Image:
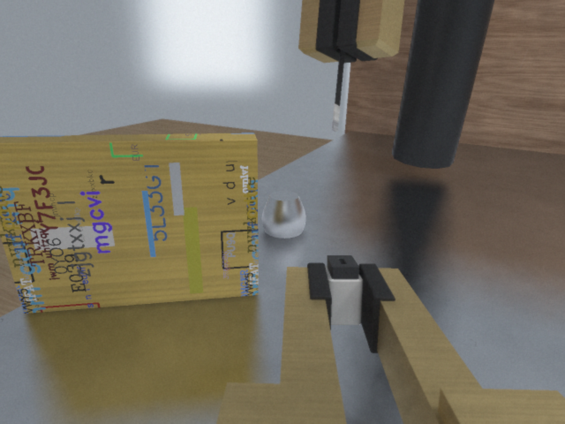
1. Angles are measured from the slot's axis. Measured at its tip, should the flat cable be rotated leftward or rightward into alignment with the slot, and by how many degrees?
Rightward, 4.2°
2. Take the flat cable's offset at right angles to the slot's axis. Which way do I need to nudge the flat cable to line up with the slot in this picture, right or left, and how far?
Right, 4.5 mm
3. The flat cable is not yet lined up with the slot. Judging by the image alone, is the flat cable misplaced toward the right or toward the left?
Toward the left
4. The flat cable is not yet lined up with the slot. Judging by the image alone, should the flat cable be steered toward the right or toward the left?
Toward the right
